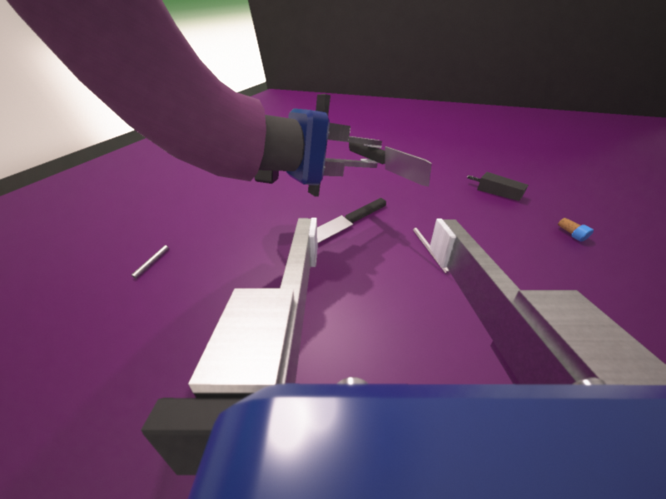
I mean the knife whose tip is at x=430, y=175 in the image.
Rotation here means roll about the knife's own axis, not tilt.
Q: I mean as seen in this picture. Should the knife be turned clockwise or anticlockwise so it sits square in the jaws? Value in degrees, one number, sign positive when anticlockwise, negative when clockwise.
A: -20
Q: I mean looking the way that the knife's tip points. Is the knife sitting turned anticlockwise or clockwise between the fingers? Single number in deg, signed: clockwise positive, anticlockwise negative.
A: 20
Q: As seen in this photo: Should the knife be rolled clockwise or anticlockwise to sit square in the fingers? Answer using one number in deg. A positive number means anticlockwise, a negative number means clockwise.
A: -20
